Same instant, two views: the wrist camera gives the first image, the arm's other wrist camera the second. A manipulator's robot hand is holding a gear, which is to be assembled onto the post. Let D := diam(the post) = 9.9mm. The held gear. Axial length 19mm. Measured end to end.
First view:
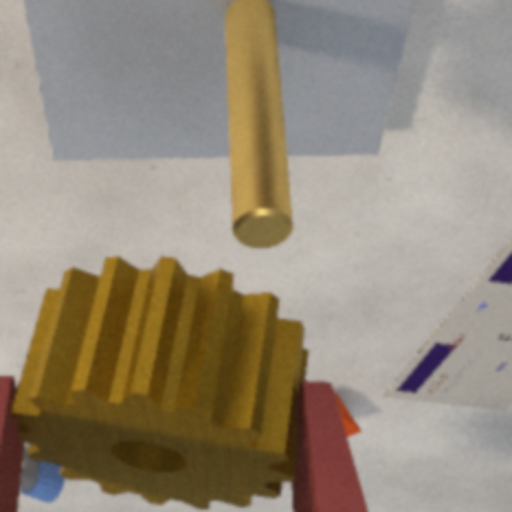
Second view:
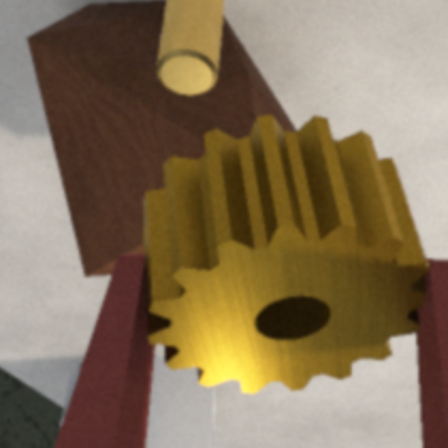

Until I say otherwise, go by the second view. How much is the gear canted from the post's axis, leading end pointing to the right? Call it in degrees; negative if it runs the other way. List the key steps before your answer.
Leading end at (273, 212)
10 mm back along its center line: (282, 265)
If it were straight, that would be at (271, 268)
The difference has a component of 10.8 px to the right
At about 7.03 px/mm, that's 10.8 / 7.03 = 1.5 mm
Its back end leans asin(1.5 / 10) = 9° that way, so its leading end points to the left
Answer: -9
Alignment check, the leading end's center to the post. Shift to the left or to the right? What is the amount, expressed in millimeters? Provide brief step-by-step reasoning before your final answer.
Leading end at (273, 212), post at (186, 75)
Gap along the axis ≈ 23.7 mm
Pushed straight on, it lands at (276, 98)
Its miss has a component of 91.8 px to the right
Scale that way ≈ 6.14 px/mm
Offset = 91.8 / 6.14 = 15.0 mm
Answer: Left, 15.0 mm
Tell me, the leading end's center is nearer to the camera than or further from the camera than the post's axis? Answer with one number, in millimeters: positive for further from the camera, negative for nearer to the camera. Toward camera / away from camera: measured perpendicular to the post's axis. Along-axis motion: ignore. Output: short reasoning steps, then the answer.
The second view: leading end at (273, 212), post at (186, 75)
The first view: leading end at (173, 334), post at (262, 232)
Let g be the gap along the axis, d the offset away from the second view's camera, and s the offset to the right in the second view
s ≈ 15.0 mm
In the second view it looks 18.1 mm out along the axis: 0.7 g + 0.72 d - 0.06 s = 18.1
In the first view it looks 13.6 mm out along the axis: 0.76 g - 0.63 d - 0.16 s = 13.6
Solving: g = 23.8 mm, d = 3.3 mm
Answer: 3.3
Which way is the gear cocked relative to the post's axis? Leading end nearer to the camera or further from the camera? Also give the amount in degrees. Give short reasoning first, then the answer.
If it were straight, the gear would be seen about 53° from end-on
It's seen about 49° from end-on
Its back end leans 53 - 49 = 4° nearer to the camera, so its leading end points further from the camera
Answer: Further, 4°
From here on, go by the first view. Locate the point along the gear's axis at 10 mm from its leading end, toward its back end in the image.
(160, 395)
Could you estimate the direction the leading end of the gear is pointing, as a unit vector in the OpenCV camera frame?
[0.19, -0.87, 0.46]
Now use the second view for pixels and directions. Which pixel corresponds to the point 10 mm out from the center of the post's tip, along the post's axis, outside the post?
(181, 121)
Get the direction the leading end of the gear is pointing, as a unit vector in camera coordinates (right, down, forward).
[-0.14, -0.76, 0.64]
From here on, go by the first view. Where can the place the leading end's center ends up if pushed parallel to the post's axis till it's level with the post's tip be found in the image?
(174, 210)
